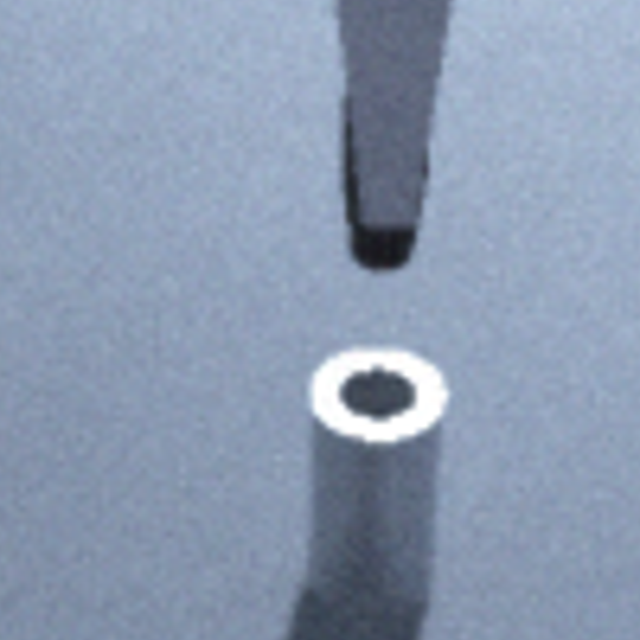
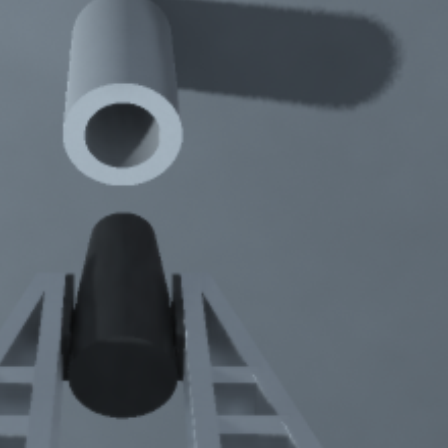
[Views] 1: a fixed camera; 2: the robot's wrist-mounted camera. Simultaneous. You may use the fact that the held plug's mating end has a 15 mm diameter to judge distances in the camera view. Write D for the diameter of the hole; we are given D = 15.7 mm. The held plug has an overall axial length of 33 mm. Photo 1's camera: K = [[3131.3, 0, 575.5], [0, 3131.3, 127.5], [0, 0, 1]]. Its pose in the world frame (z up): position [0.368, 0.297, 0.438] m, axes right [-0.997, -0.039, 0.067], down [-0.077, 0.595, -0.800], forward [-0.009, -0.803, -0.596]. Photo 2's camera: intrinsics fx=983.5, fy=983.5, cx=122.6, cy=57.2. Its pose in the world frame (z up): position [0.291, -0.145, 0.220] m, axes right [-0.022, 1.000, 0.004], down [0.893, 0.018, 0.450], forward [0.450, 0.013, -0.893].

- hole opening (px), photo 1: (378, 393)
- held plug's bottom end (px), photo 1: (381, 251)
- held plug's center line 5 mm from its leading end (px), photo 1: (382, 230)
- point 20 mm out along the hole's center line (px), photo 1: (381, 311)
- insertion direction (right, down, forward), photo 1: [-0.07, 0.80, 0.60]
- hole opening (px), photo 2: (122, 135)
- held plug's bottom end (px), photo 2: (123, 239)
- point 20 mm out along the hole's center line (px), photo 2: (122, 191)
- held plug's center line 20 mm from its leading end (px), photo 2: (123, 317)
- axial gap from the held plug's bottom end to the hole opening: 34 mm
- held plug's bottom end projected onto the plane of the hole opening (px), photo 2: (122, 137)
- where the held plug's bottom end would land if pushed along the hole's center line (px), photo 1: (376, 393)
